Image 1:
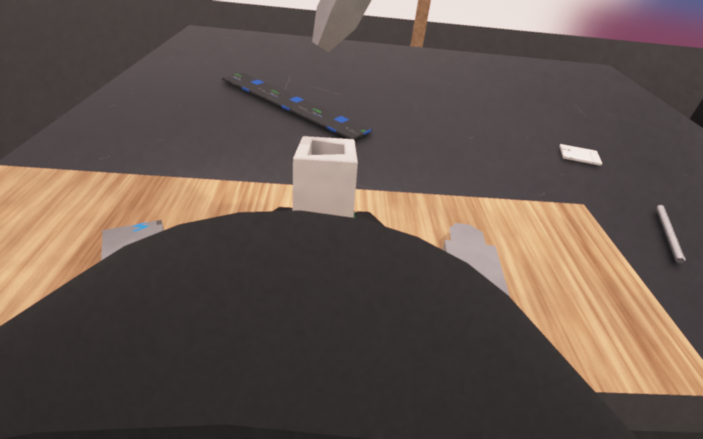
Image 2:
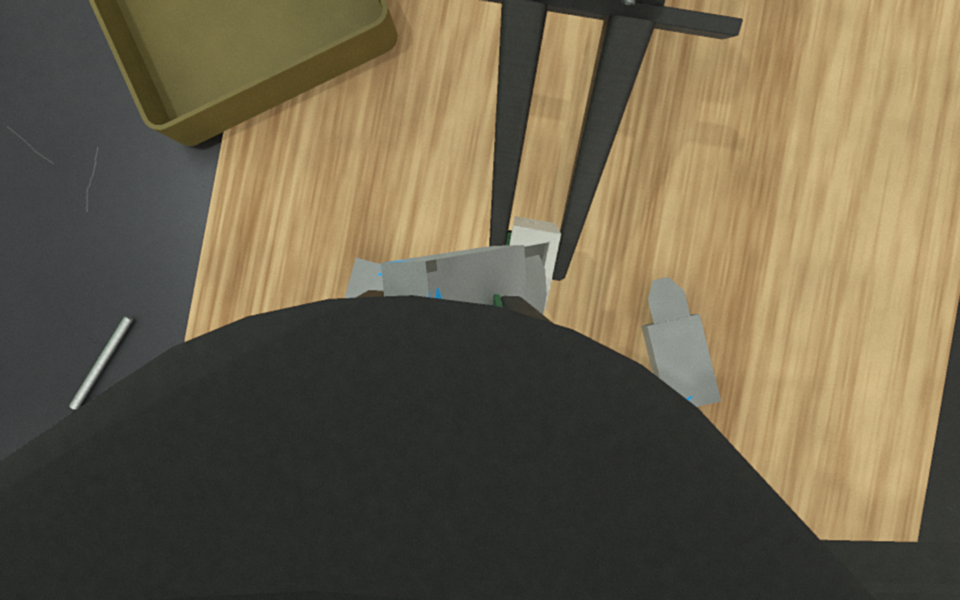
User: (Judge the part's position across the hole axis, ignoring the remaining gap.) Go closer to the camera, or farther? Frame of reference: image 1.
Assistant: Farther.

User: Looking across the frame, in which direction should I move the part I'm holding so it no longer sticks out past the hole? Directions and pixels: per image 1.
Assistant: To the right.

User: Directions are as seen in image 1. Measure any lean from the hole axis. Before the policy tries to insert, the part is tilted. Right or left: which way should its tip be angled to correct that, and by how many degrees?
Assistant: Right, 28 degrees

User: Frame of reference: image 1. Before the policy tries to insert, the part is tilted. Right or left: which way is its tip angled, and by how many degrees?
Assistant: Left, 28 degrees

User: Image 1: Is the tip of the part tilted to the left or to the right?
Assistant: The tip is tilted to the left.
